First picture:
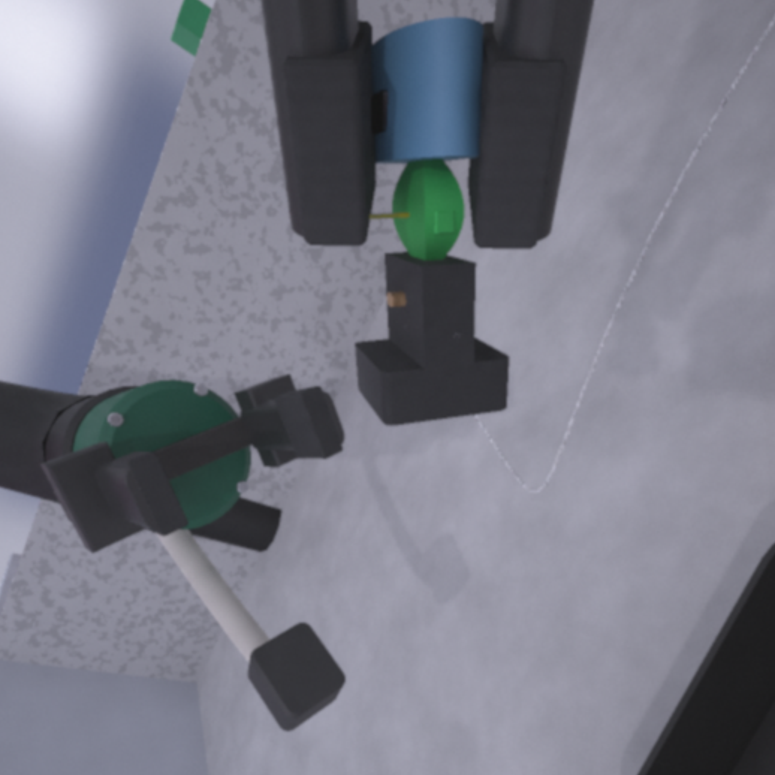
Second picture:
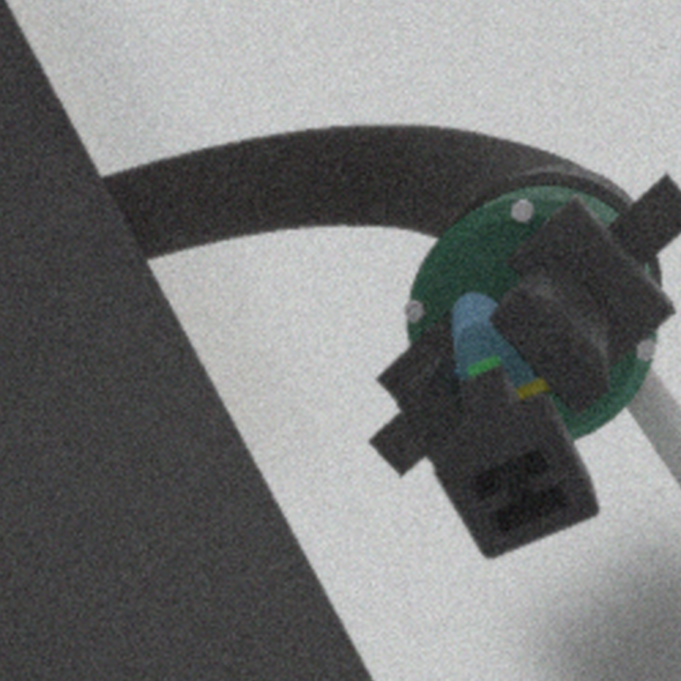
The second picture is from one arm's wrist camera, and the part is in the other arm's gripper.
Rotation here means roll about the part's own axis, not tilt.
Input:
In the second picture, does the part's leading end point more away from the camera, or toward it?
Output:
Toward
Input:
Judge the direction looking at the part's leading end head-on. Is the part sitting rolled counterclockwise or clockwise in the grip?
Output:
Clockwise
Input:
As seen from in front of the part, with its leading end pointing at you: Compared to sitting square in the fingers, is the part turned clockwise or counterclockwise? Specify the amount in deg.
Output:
Clockwise, 18°
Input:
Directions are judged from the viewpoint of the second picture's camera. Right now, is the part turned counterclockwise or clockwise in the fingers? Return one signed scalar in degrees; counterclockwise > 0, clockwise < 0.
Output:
-18
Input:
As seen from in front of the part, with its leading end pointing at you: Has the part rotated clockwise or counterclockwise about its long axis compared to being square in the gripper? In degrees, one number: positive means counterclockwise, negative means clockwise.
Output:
-18
